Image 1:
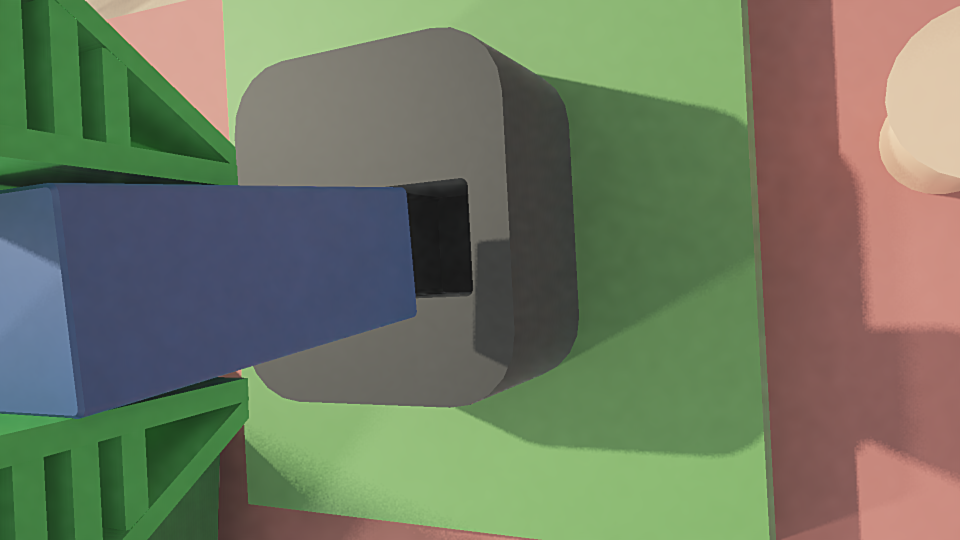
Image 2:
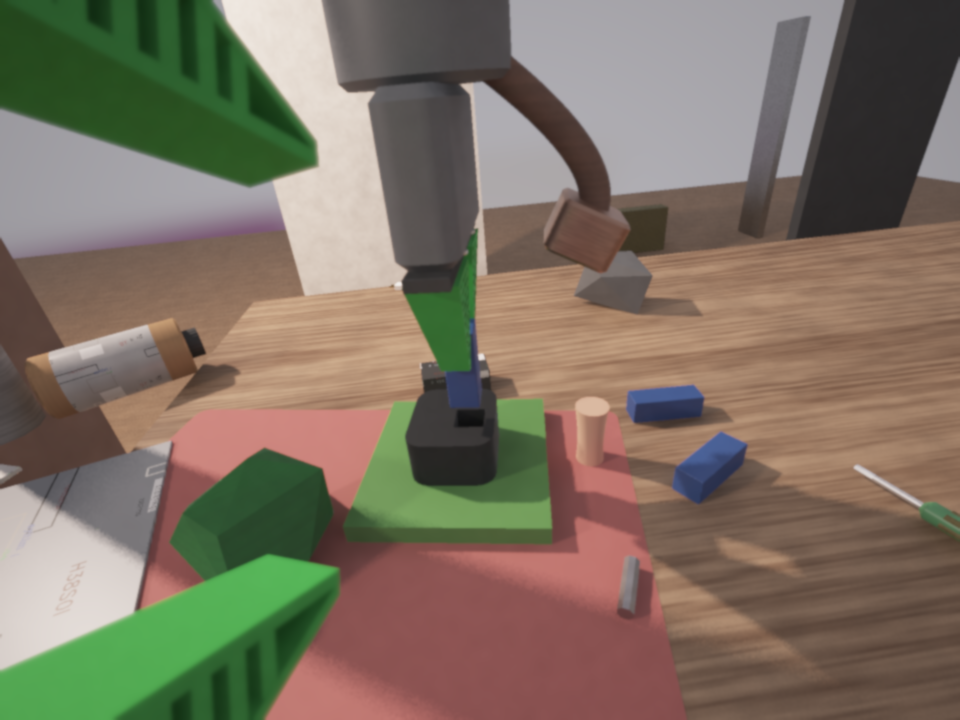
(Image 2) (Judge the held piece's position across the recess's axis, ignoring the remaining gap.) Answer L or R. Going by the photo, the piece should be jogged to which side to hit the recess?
R

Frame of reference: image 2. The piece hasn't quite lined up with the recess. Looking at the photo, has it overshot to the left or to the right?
It has overshot to the left.

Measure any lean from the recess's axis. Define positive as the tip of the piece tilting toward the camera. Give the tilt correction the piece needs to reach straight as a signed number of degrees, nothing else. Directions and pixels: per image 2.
4

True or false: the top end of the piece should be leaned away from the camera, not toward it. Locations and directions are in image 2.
True

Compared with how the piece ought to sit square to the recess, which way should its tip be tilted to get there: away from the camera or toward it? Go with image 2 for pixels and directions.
Toward it

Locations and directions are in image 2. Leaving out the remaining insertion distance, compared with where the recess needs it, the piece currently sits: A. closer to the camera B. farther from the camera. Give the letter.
A

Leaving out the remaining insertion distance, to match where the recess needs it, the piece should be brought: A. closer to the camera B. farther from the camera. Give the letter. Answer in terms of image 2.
B

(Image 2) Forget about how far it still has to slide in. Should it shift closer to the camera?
No
